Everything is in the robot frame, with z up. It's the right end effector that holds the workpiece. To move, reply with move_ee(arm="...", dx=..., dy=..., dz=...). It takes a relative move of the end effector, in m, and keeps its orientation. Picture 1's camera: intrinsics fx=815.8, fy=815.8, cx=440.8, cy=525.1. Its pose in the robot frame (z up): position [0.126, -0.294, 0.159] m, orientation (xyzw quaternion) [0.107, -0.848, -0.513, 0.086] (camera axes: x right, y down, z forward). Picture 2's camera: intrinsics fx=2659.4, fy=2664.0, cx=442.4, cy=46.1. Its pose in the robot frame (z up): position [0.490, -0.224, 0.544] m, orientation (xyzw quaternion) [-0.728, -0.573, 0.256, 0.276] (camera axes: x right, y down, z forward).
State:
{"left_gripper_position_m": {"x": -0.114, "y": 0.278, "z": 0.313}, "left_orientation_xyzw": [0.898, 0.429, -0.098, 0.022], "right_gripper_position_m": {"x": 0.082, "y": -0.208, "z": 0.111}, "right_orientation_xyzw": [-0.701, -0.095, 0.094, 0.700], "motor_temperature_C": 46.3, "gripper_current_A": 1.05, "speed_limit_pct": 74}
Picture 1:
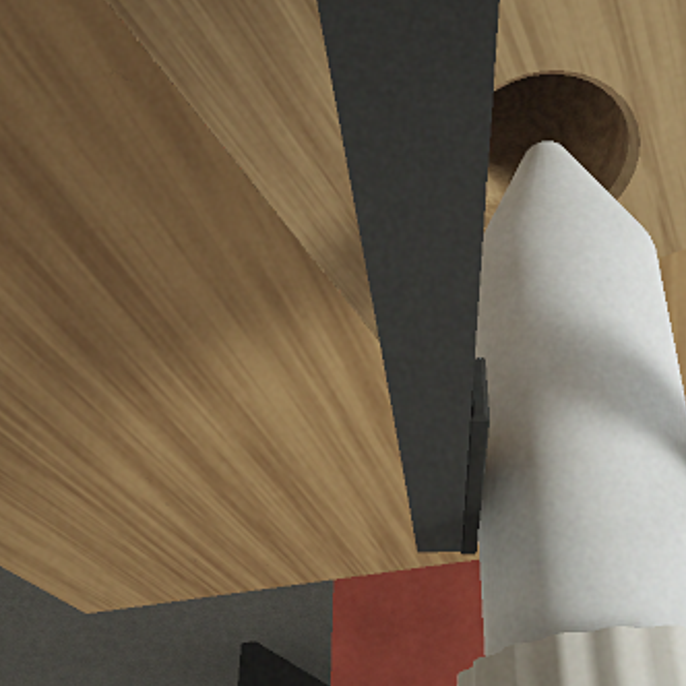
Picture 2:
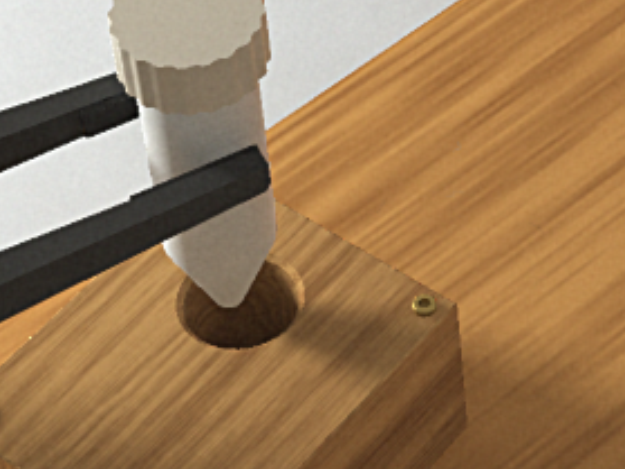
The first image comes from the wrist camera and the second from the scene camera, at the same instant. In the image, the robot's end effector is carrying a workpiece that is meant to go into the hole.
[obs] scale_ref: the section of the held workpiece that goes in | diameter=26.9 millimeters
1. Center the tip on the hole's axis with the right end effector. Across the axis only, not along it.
move_ee(arm="right", dx=-0.001, dy=0.002, dz=0.000)
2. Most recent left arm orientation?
[0.898, 0.429, -0.098, 0.022]
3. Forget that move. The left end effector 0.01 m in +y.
move_ee(arm="left", dx=0.000, dy=0.010, dz=0.000)
